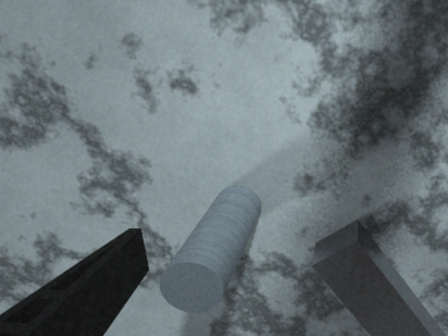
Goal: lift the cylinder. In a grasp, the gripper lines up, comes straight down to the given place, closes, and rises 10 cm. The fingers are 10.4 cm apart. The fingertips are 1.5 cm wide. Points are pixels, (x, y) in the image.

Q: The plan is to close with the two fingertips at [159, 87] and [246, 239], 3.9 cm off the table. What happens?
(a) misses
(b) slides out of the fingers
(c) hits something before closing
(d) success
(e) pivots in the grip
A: c
